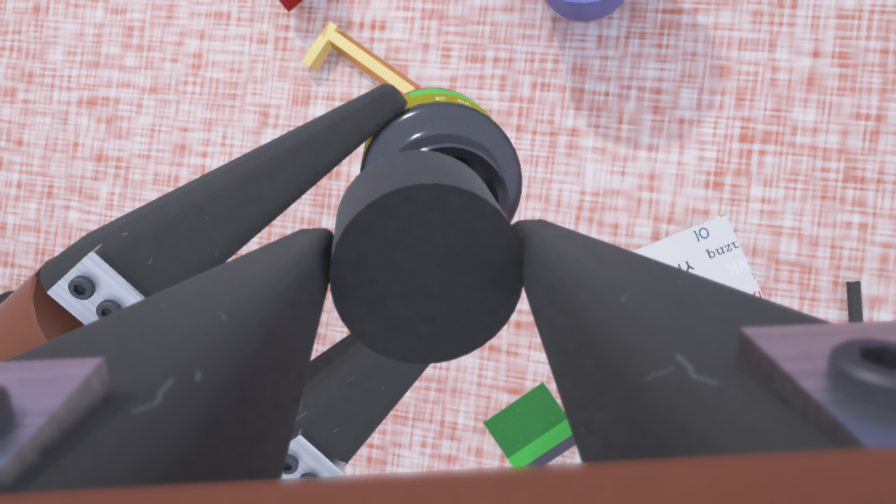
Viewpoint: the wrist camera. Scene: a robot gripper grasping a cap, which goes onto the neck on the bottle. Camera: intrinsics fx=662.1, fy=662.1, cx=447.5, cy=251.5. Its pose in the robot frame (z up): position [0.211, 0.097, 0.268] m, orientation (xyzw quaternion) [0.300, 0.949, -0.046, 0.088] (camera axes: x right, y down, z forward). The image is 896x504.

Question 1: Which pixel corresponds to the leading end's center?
[417, 229]
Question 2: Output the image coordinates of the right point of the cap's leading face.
[495, 212]
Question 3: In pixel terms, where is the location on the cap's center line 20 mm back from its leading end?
[426, 269]
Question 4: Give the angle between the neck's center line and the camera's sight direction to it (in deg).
17°
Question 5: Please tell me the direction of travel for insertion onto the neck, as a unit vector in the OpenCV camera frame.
[-0.08, -0.34, 0.94]
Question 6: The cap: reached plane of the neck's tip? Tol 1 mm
No
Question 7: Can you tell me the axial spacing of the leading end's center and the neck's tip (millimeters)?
14 mm
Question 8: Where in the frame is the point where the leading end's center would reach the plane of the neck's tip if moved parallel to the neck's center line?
[414, 208]
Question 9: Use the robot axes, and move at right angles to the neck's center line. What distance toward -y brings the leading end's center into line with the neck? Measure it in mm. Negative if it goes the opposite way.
-4
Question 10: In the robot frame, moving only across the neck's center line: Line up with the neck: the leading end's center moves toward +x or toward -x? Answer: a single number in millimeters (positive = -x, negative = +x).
6
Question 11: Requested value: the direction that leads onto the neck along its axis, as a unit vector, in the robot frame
[0.00, -0.46, -0.89]
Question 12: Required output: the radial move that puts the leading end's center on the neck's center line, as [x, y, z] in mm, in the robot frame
[-5.9, 3.5, -1.8]
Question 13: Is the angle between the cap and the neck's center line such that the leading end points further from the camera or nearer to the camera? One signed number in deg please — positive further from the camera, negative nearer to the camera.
-1
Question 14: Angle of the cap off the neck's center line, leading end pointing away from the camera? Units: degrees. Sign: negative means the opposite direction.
-1
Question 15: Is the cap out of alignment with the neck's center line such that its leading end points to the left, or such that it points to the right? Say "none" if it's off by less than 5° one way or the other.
none
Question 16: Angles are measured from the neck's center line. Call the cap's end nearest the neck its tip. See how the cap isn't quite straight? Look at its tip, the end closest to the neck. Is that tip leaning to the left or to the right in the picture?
Left
